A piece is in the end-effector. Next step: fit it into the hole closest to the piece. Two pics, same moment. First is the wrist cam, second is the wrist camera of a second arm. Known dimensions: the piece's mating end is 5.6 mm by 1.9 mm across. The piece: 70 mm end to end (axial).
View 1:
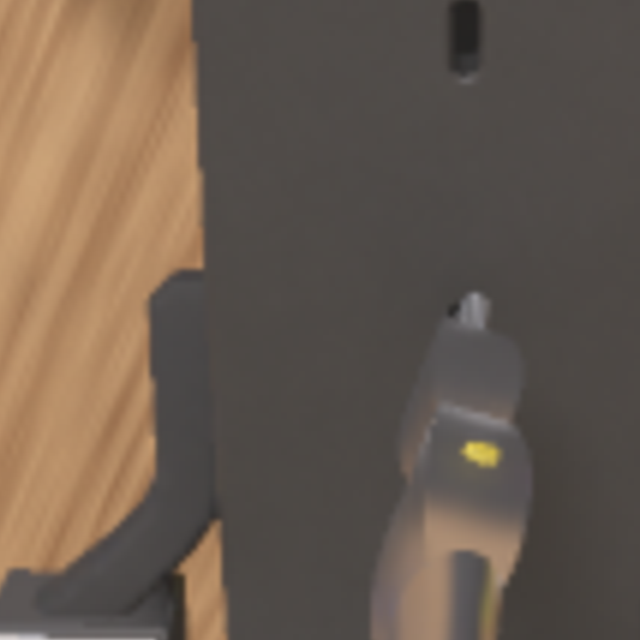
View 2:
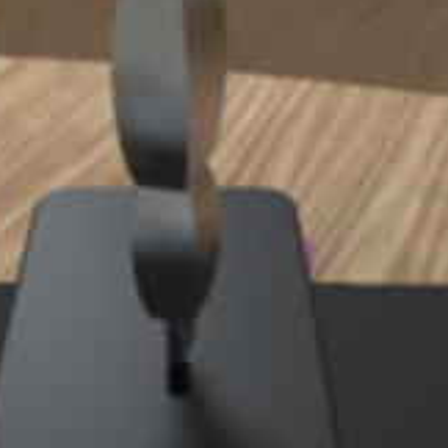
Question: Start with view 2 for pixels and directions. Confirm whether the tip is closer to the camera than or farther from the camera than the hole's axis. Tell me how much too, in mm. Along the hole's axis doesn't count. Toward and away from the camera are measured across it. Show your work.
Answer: View 2: tip at (181, 348), hole at (178, 377)
View 1: tip at (466, 324), hole at (463, 339)
Let g be the gap along the axis, d the offset away from view 2's camera, and s the offset to the right in view 2
s ≈ 0.3 mm
In view 2 it looks 3.1 mm out along the axis: 0.76 g + 0.65 d = 3.1
In view 1 it looks -1.2 mm out along the axis: 0.44 g - 0.9 d - 0.01 s = -1.2
Solving: g = 2.1 mm, d = 2.3 mm
Answer: farther, 2.3 mm
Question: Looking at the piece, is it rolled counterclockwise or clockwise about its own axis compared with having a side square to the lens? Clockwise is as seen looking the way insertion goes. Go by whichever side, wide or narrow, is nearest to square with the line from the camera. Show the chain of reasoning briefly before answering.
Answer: Across its tip, its midline runs from (172, 346) to (189, 350)
Square to the camera, that would run from (172, 348) to (190, 348)
So it's rolled about 20° clockwise
Answer: clockwise
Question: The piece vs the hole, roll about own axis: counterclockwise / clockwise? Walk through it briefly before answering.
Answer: Across its tip, its midline runs from (172, 346) to (189, 350)
Matched to the hole, that would run from (172, 348) to (190, 348)
So it's rolled about 19° clockwise
Answer: clockwise
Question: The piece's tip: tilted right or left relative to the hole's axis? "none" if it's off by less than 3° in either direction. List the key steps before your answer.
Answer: Tip at (181, 348)
30 mm back along its center line: (172, 84)
If it were straight, that would be at (181, 84)
The difference has a component of 8.7 px left
At about 11.23 px/mm, that's 8.7 / 11.23 = 0.8 mm
Its tail end leans asin(0.8 / 30) = 2° that way, so its tip points right
Answer: none
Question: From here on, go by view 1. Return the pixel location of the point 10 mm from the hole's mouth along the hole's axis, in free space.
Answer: (462, 399)
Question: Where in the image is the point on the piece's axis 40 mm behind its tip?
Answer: (444, 616)
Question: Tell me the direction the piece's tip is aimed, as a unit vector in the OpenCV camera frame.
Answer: [0.04, -0.51, 0.86]
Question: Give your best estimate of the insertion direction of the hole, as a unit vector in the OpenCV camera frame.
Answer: [0.01, -0.51, 0.86]
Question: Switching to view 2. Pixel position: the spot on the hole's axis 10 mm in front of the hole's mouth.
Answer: (178, 300)
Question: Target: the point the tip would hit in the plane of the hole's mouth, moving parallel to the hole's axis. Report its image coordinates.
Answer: (181, 363)
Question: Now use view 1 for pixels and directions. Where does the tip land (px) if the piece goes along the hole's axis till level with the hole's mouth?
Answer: (466, 312)
